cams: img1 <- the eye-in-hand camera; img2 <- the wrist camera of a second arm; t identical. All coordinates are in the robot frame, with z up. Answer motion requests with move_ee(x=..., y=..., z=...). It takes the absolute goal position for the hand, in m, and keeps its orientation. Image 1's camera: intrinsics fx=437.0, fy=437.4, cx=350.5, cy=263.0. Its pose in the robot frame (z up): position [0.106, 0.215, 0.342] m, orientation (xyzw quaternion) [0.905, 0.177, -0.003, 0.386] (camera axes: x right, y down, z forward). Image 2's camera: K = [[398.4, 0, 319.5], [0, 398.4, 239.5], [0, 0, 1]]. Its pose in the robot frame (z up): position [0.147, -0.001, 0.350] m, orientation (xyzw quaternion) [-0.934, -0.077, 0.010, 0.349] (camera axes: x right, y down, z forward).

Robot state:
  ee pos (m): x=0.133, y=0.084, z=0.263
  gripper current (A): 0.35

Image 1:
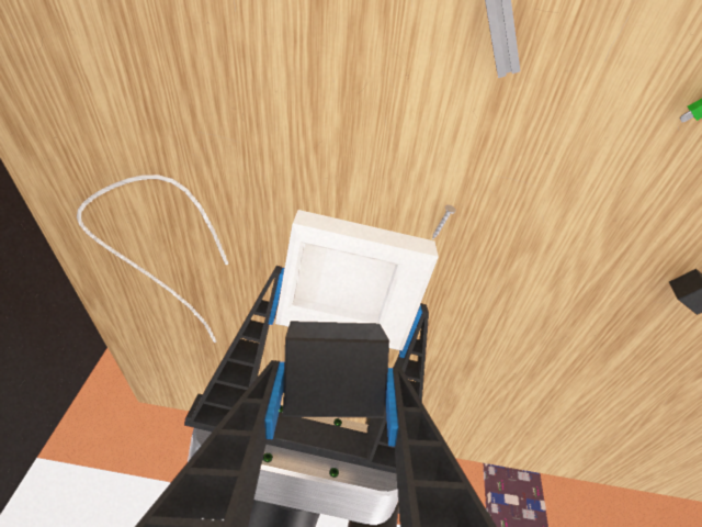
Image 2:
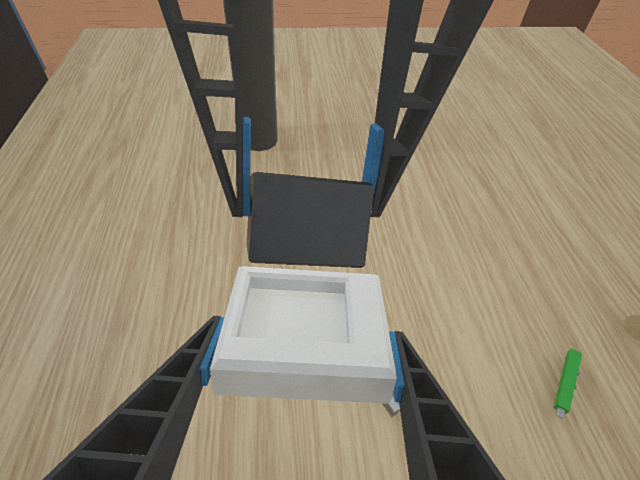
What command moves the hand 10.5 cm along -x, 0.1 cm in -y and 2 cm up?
move_ee(x=0.028, y=0.083, z=0.283)
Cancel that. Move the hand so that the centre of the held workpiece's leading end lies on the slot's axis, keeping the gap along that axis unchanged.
move_ee(x=0.131, y=0.094, z=0.260)
